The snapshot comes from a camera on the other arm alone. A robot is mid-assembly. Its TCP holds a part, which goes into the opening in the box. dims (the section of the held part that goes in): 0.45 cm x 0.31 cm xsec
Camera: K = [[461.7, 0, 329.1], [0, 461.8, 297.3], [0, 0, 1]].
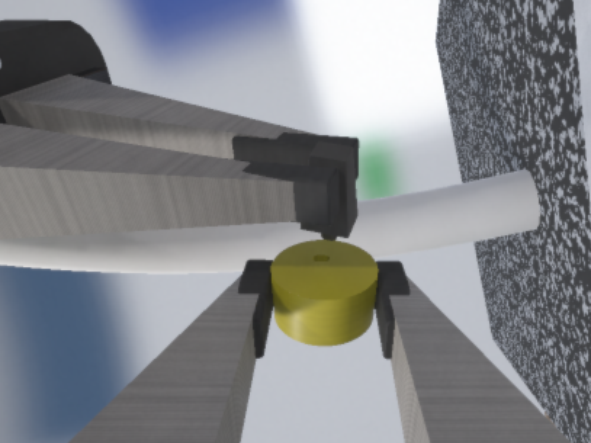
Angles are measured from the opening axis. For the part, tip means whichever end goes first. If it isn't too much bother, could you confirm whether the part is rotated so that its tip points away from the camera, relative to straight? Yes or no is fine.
Yes
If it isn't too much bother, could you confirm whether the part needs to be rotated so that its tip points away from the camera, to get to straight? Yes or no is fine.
No
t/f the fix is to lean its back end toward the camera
false
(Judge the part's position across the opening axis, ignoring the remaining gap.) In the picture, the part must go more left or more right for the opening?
More left
